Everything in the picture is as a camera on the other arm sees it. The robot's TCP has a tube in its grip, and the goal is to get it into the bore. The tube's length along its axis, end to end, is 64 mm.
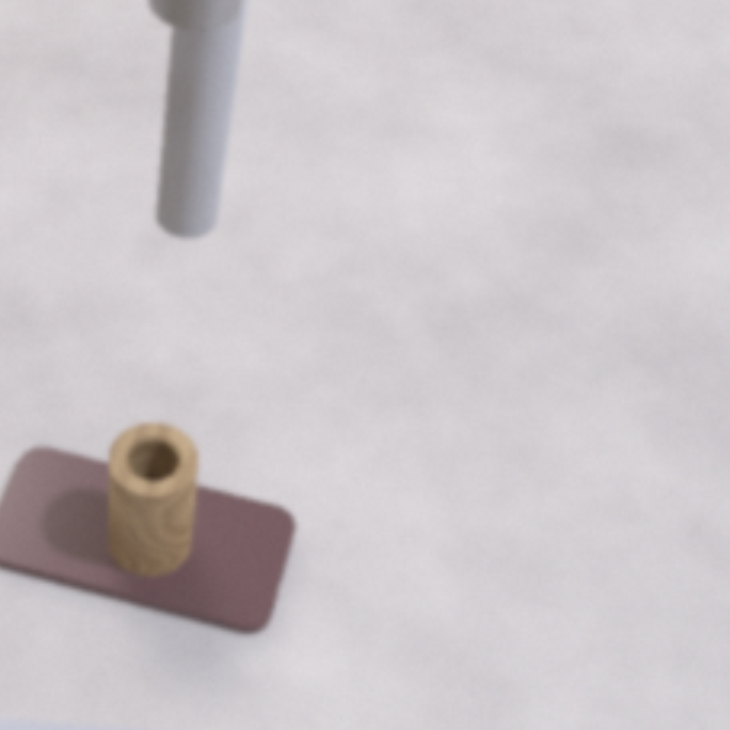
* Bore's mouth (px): [153, 458]
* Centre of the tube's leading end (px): [186, 216]
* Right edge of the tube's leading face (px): [218, 218]
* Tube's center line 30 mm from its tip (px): [204, 56]
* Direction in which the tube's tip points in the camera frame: [-0.05, 0.57, 0.82]
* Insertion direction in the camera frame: [-0.01, 0.55, 0.83]
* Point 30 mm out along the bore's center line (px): [157, 363]
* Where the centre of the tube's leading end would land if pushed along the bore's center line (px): [171, 460]
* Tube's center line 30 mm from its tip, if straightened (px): [196, 59]

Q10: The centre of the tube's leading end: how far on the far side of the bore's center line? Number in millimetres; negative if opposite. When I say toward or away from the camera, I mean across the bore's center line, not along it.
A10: -0.3

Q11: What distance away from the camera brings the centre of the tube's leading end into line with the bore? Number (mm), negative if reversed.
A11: 0.3

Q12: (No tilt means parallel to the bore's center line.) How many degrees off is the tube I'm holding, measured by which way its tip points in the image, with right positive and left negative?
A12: -2°

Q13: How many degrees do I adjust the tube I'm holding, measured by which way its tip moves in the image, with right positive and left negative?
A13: 2°
